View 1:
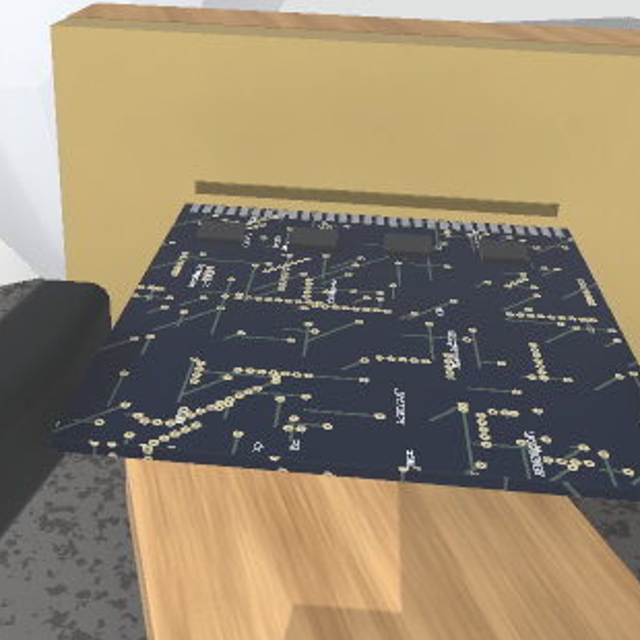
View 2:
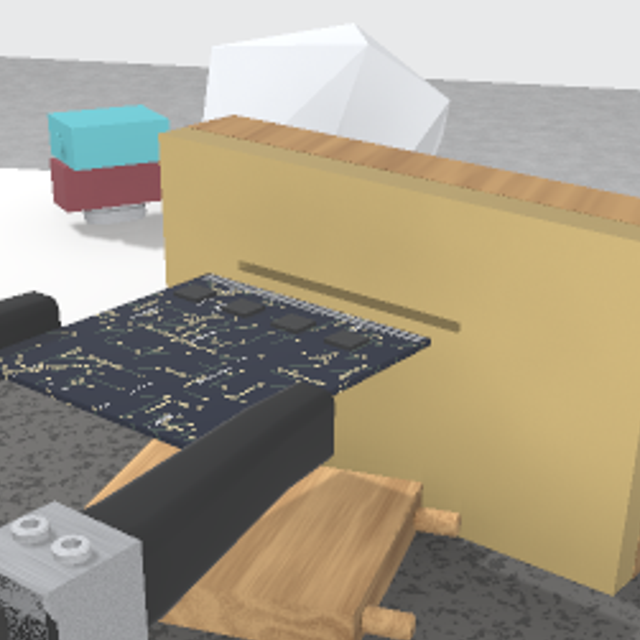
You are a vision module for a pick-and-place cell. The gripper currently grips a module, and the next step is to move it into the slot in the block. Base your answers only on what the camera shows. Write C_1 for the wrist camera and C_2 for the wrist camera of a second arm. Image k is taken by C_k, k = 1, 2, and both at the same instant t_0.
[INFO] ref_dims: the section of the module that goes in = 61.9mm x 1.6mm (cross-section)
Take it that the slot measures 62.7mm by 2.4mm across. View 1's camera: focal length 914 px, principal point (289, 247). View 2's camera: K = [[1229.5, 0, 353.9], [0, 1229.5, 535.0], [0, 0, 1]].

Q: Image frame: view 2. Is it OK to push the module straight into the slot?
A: Yes. It's lined up and straight, so guide it straight in.
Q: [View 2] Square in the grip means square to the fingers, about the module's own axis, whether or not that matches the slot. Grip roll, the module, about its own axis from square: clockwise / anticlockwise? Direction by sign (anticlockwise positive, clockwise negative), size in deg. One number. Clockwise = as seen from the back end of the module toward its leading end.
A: 0.0
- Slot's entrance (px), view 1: (374, 198)
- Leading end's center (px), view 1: (373, 219)
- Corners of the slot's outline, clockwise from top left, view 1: (196, 180), (557, 203), (555, 217), (196, 193)
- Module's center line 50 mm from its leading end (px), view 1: (370, 377)
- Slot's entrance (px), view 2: (342, 294)
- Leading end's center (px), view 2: (314, 307)
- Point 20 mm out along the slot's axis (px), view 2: (286, 319)
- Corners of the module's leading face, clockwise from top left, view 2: (212, 273), (427, 336), (426, 344), (213, 280)
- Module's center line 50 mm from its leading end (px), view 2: (152, 377)
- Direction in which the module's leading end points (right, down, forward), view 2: [0.60, -0.40, 0.70]
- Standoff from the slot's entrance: 10 mm
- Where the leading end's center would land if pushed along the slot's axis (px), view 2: (342, 294)
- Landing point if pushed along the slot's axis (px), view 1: (374, 198)
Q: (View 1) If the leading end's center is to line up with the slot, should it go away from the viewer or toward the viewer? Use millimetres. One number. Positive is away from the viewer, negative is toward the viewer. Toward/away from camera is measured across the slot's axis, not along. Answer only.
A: 0
